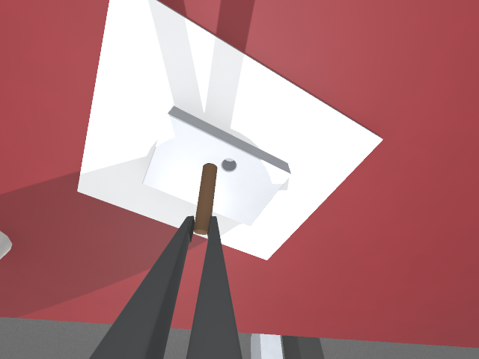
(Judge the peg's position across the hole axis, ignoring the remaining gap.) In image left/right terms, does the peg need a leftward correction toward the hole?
No

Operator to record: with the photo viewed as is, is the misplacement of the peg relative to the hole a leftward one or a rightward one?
Leftward

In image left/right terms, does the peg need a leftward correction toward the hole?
No

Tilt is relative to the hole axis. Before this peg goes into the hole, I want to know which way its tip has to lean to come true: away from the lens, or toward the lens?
Away from the lens

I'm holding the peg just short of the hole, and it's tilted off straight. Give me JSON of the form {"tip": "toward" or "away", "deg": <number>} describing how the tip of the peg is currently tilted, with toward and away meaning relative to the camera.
{"tip": "toward", "deg": 31}

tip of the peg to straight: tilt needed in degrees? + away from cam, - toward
+31°
